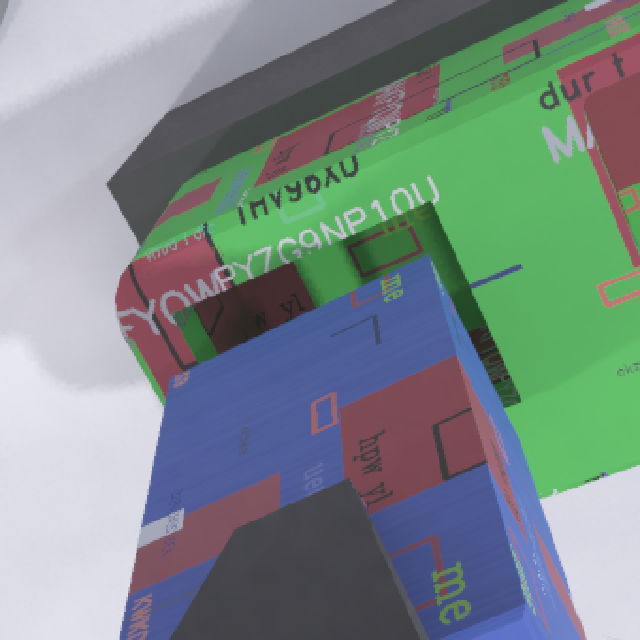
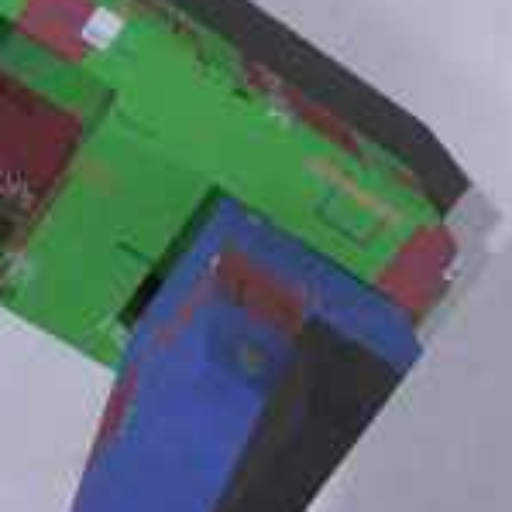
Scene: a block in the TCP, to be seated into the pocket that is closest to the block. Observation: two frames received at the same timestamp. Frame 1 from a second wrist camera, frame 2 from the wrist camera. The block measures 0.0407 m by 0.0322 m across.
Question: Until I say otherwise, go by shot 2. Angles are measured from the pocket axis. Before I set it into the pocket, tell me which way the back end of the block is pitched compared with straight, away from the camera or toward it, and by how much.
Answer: Toward the camera by 6°
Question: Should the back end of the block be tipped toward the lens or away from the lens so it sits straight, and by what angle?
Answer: Away from the lens, 6°
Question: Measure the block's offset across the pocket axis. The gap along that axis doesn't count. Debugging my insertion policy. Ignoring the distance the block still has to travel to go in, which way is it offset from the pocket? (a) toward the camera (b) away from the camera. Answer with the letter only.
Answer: a
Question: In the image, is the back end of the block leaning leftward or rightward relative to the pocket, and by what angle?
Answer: Leftward, 2°
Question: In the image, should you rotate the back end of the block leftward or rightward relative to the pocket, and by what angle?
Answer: Rightward, 2°
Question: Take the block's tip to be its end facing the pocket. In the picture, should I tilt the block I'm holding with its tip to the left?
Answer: Yes
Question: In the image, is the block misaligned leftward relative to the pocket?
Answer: No
